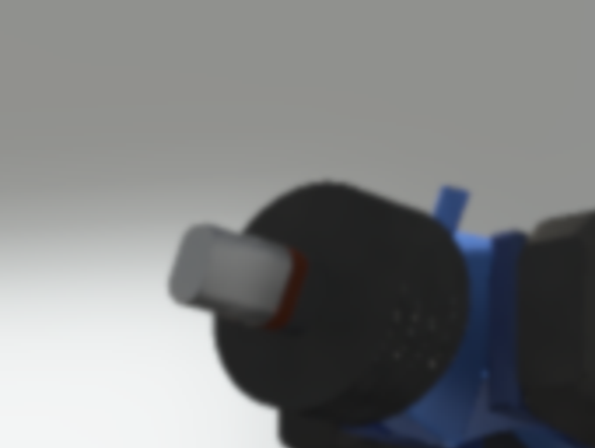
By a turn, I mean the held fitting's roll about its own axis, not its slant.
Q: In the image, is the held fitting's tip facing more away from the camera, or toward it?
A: Toward

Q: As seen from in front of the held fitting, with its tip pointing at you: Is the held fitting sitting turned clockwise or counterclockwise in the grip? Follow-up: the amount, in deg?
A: 21° clockwise
